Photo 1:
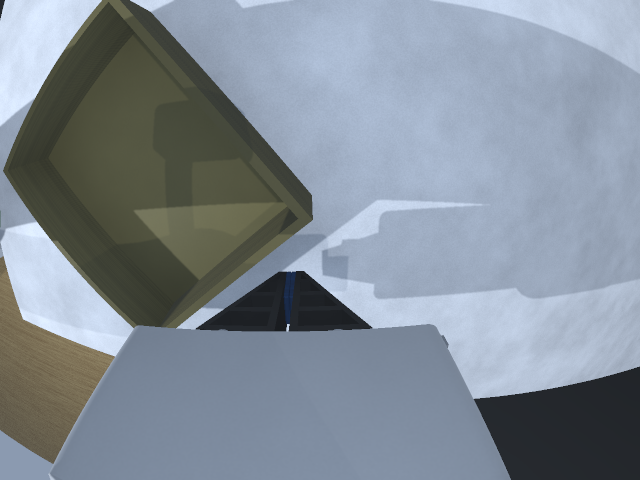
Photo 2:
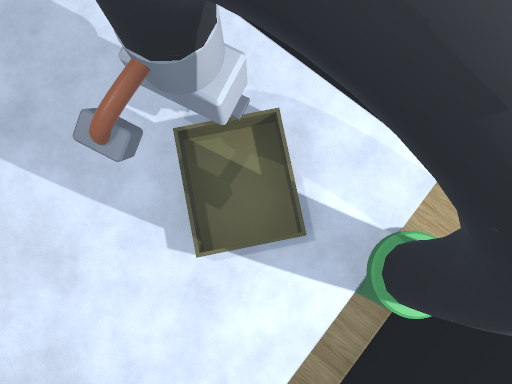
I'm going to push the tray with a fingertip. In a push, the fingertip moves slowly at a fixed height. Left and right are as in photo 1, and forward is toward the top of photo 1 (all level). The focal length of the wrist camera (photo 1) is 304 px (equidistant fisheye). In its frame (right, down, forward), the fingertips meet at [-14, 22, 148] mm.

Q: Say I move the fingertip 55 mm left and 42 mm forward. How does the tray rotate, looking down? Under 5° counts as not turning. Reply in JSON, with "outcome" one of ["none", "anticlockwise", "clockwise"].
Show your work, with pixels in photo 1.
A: The push goes from [292, 284] to [173, 205].
In photo 1, it goes mostly left.
The center of mass is at [140, 174]. Projected to the push's height, it's at [132, 177].
The push's line passes through the center of mass.
Pushing left, through the center of mass, slides it with almost no turn.
Answer: {"outcome": "none"}

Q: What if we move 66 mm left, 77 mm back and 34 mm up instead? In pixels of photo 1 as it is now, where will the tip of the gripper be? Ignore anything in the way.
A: [186, 421]
